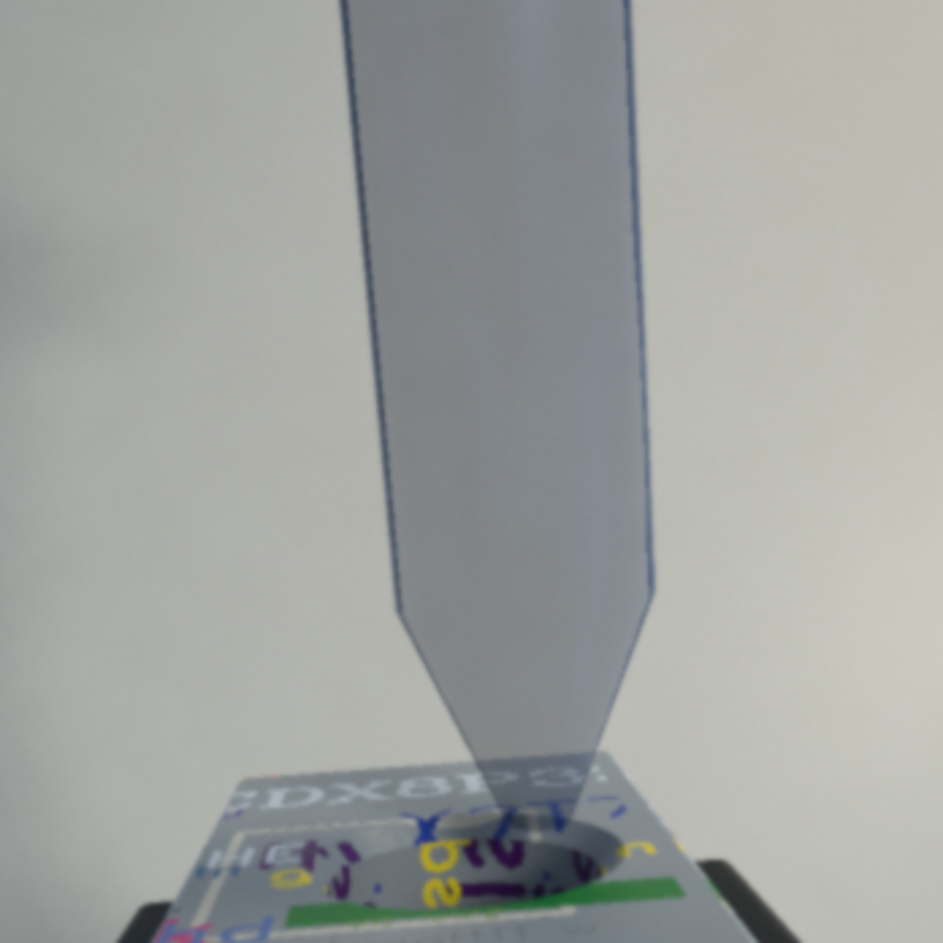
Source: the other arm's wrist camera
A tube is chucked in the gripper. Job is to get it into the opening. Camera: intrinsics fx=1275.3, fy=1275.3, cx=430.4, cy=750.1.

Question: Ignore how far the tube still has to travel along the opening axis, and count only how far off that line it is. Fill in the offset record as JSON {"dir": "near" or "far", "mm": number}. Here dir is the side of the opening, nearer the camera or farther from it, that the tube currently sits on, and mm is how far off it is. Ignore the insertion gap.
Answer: {"dir": "far", "mm": 4.8}
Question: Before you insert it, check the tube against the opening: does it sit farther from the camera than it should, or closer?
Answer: Farther
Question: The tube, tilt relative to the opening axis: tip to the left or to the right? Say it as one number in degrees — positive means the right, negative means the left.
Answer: +1
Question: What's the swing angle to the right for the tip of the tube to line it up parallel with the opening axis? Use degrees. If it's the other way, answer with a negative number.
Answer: -1
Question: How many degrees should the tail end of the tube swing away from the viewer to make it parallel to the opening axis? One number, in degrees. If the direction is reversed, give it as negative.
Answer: +3
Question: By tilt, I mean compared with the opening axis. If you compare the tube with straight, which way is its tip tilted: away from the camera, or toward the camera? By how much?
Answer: Away from the camera, 3 degrees
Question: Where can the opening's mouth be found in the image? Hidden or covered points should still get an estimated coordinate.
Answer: [462, 855]
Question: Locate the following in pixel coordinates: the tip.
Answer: [539, 821]
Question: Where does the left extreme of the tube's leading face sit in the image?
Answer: [508, 823]
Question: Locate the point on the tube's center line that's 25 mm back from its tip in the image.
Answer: [515, 461]
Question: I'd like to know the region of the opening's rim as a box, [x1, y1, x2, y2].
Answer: [324, 819, 602, 901]
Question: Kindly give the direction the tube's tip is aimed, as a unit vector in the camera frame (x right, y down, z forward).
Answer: [0.08, 0.97, 0.25]
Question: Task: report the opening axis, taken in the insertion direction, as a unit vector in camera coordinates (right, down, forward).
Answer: [0.07, 0.98, 0.21]
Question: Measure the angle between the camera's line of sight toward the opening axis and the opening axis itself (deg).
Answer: 73
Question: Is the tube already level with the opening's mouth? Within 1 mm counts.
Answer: Yes
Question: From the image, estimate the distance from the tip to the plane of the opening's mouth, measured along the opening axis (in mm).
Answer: 0.7
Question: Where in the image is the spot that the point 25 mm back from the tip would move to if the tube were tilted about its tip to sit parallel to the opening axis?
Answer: [518, 461]
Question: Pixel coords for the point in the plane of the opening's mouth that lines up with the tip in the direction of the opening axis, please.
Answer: [539, 831]
